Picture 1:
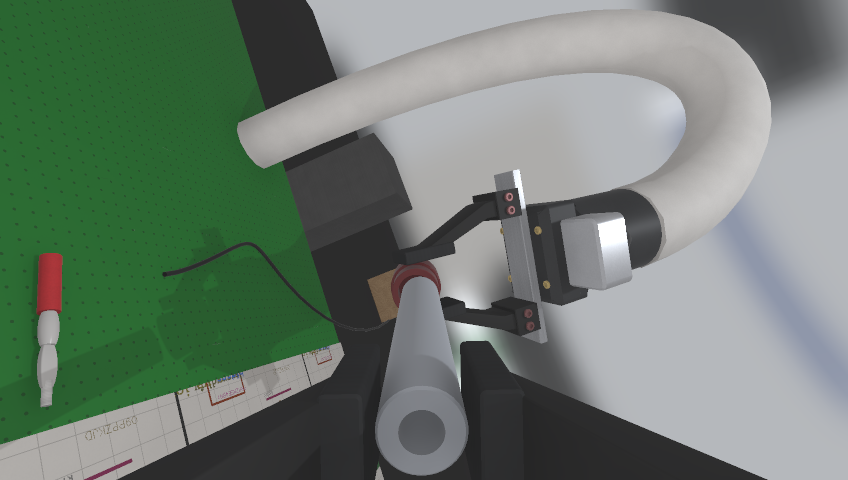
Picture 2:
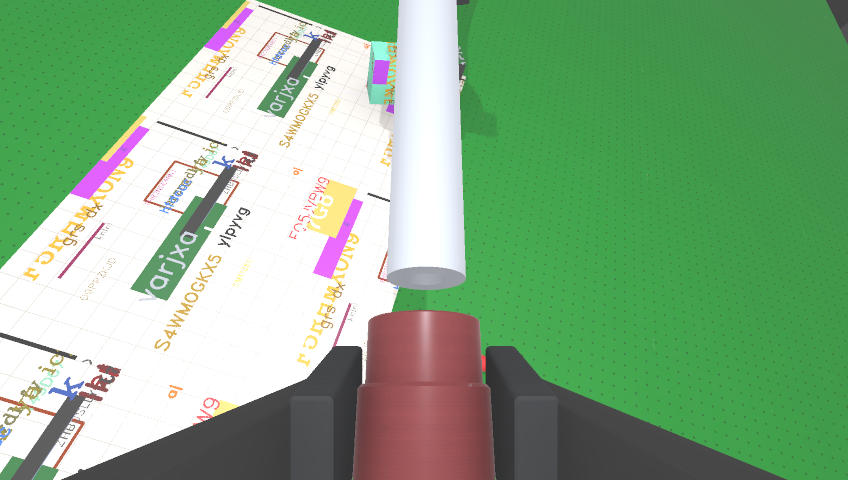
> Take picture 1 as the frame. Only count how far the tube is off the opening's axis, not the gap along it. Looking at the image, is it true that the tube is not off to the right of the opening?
No
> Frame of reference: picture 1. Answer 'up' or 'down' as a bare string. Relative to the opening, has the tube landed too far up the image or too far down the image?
up
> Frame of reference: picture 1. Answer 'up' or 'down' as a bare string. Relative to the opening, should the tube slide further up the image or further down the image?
down
